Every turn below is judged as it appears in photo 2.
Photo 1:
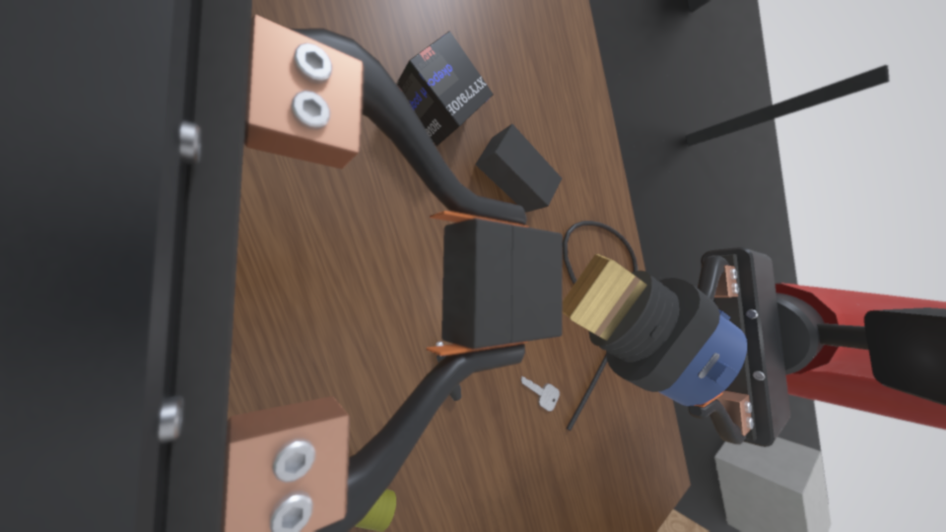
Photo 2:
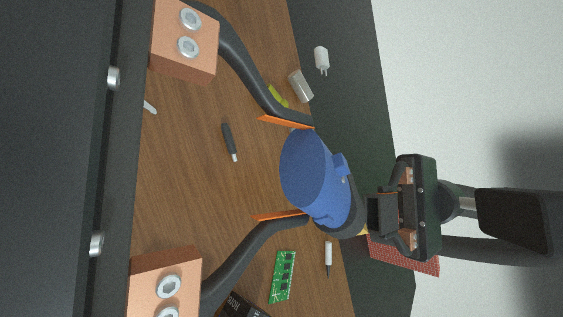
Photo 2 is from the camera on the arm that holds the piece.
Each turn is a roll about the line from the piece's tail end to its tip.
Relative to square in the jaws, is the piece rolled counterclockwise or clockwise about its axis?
Counterclockwise
